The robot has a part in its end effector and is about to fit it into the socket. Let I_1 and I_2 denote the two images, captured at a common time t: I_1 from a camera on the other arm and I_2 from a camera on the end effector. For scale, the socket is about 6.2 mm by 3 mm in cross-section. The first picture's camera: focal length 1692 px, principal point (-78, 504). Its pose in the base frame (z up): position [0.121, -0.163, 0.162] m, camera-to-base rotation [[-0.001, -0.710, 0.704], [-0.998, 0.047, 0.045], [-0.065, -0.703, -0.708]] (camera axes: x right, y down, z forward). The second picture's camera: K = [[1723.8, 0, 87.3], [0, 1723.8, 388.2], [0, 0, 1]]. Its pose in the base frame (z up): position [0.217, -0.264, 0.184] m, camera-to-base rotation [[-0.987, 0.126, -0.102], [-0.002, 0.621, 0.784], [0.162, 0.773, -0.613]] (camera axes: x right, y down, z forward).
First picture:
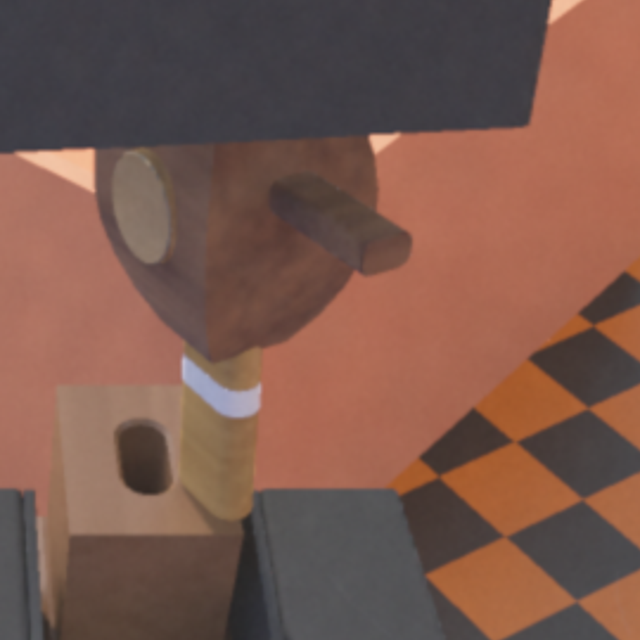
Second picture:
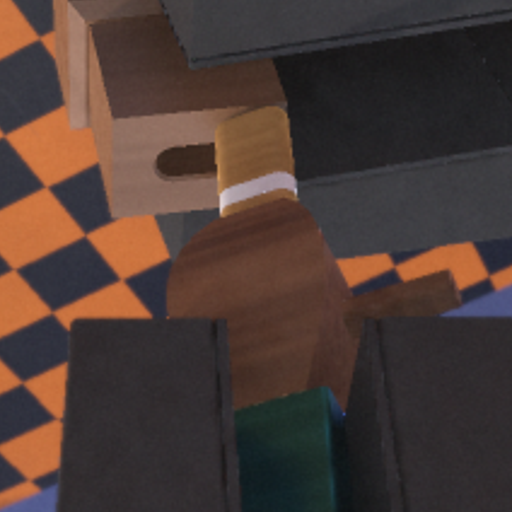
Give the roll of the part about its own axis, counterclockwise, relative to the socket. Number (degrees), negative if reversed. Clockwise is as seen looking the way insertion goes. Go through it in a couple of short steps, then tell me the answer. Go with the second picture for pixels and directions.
Across its tip, its midline runs from (215, 135) to (286, 112)
Matched to the socket, that would run from (213, 124) to (288, 123)
So it's rolled about 25° counterclockwise
Answer: +25
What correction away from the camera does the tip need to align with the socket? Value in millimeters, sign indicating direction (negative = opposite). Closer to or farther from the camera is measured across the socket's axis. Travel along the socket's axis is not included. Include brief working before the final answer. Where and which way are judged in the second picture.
The second picture: tip at (250, 124), socket at (197, 161)
The first picture: tip at (214, 494), socket at (145, 455)
Let g be the gap along the axis, d the offset away from the second picture's camera, and s the offset to the right in the second picture
s ≈ 4.6 mm
In the second picture it looks -1.6 mm out along the axis: 0.67 g + 0.74 d - 0.02 s = -1.6
In the first picture it looks -1.7 mm out along the axis: 0.74 g - 0.29 d - 0.6 s = -1.7
Solving: g = 0.5 mm, d = -2.5 mm
Answer: +2.5
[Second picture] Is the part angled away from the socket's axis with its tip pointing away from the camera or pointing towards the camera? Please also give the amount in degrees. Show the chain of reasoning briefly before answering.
If it were straight, the part would be seen about 41° from end-on
It's seen about 43° from end-on
Its back end leans 43 - 41 = 2° away from the camera, so its tip points towards the camera
Answer: 2 degrees towards
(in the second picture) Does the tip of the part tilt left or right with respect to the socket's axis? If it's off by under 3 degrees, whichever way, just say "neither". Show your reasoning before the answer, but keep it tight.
Tip at (250, 124)
30 mm back along its center line: (282, 446)
If it were straight, that would be at (349, 424)
The difference has a component of 70.5 px left
At about 15.91 px/mm, that's 70.5 / 15.91 = 4.4 mm
Its back end leans asin(4.4 / 30) = 8° that way, so its tip points right
Answer: right
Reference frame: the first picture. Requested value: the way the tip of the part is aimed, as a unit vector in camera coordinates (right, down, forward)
[0.06, 0.80, 0.59]
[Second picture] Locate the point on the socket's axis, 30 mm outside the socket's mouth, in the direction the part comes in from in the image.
(283, 462)
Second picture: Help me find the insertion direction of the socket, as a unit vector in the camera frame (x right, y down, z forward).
[-0.14, -0.73, 0.66]
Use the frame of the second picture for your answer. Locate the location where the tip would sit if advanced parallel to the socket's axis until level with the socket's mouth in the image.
(249, 119)
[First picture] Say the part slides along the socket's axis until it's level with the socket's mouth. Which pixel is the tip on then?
(213, 500)
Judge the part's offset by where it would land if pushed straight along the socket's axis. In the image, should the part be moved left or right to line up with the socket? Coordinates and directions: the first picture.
Left
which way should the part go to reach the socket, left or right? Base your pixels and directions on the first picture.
left
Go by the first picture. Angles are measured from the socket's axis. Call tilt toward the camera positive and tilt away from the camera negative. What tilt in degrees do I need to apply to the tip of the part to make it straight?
-7°
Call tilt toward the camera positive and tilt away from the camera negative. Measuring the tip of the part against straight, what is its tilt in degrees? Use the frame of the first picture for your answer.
+7°
